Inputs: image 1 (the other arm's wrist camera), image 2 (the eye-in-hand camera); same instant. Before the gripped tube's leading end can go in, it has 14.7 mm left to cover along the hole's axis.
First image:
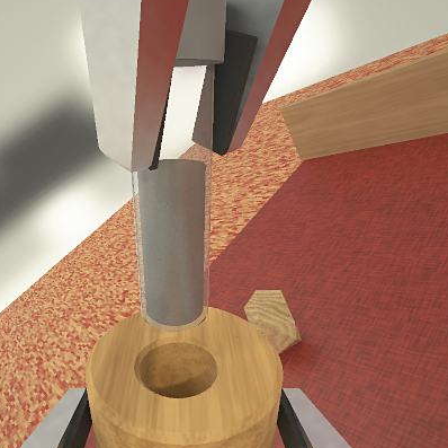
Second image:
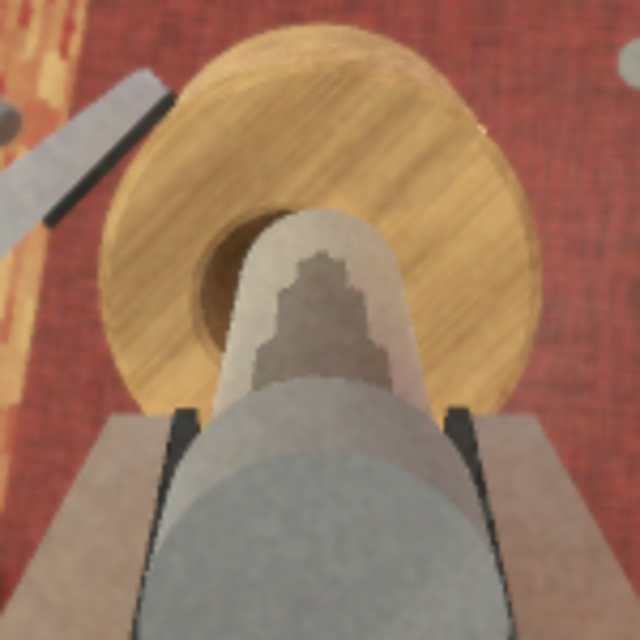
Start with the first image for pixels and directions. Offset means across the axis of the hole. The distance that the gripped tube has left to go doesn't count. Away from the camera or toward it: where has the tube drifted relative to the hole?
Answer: Away from it
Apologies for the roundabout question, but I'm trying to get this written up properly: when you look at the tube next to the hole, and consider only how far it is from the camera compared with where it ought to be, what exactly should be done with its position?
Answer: Move it closer to the camera
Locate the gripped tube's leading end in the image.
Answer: (174, 312)
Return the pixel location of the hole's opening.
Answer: (178, 363)
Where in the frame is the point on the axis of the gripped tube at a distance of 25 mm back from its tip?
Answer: (173, 242)
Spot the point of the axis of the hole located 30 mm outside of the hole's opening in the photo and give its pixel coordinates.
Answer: (176, 283)
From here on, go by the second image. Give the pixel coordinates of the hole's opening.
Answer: (287, 301)
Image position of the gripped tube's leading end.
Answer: (321, 287)
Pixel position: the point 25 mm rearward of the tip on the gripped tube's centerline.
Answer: (321, 348)
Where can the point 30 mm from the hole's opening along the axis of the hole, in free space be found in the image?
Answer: (282, 372)
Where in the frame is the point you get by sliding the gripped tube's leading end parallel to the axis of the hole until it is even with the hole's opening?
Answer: (320, 258)
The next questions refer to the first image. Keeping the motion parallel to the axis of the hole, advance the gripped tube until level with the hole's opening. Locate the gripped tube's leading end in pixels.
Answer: (175, 348)
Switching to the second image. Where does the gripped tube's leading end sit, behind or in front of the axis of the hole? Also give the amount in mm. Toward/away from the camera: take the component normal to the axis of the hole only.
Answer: in front, 6.4 mm
